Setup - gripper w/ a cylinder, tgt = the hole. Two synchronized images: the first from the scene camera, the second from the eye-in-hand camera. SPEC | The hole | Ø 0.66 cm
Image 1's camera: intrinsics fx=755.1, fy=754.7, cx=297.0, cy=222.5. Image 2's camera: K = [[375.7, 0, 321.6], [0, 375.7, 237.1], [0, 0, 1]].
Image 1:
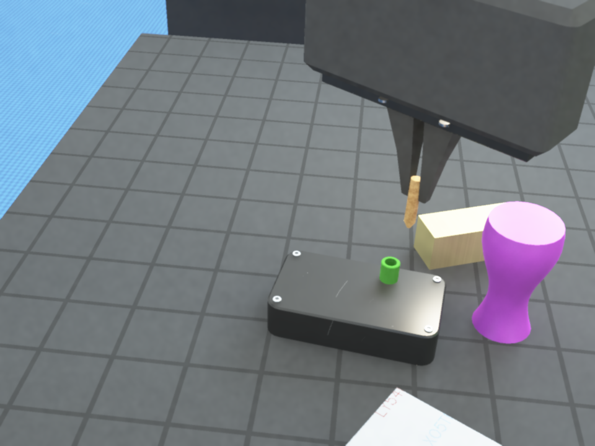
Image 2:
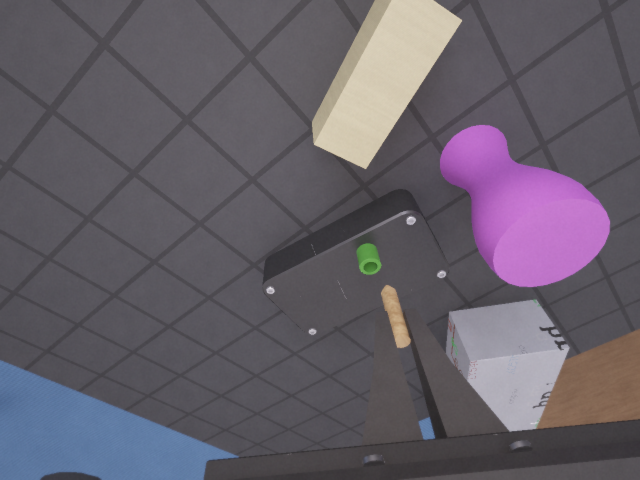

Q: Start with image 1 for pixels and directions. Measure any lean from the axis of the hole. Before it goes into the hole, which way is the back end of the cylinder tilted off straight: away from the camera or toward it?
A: The back end is tilted 5° away from the camera.
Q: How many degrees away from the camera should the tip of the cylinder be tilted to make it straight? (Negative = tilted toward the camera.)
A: 5°
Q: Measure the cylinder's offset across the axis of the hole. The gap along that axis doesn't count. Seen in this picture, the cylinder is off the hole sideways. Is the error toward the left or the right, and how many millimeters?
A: Toward the right, 6.8 mm
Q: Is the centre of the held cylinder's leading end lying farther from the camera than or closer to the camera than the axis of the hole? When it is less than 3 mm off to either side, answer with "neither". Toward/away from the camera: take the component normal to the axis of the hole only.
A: farther
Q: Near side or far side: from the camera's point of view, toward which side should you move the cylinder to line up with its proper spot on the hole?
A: Near side
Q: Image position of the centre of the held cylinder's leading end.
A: (408, 227)
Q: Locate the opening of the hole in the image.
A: (390, 262)
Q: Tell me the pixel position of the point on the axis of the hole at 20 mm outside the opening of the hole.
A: (394, 232)
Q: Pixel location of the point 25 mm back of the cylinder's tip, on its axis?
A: (415, 185)
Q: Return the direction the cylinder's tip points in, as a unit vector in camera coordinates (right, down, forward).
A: [-0.07, 0.85, 0.52]
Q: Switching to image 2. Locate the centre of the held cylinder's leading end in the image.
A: (387, 287)
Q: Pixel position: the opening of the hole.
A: (370, 267)
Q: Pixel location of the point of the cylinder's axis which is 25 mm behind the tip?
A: (399, 333)
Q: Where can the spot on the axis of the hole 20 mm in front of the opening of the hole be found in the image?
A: (378, 298)
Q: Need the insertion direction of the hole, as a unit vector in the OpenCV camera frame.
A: [-0.06, -0.61, 0.79]
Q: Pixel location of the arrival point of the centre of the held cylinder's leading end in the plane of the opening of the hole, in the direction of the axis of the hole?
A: (378, 254)
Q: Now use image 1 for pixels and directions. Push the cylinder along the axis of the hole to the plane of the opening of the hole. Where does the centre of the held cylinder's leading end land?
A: (404, 258)
